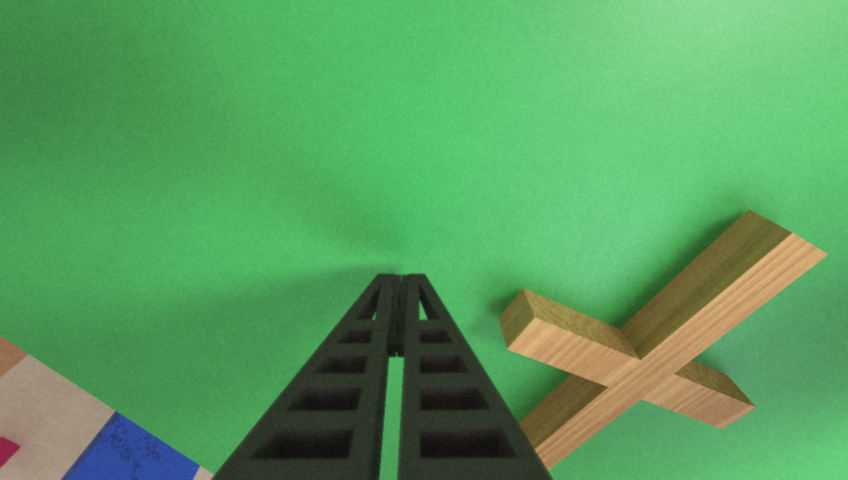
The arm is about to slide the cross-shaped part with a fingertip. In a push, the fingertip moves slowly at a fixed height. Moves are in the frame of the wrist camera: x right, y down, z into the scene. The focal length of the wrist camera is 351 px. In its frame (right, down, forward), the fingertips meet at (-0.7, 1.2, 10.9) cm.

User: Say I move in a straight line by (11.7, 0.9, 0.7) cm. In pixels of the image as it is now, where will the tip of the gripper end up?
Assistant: (758, 303)

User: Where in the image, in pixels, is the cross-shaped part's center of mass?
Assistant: (630, 363)

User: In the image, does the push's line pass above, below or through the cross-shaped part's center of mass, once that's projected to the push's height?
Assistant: Above it

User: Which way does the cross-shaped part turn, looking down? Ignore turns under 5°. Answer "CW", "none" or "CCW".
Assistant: CW

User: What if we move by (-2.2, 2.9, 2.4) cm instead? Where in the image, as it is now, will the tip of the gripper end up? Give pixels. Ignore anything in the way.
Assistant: (347, 348)
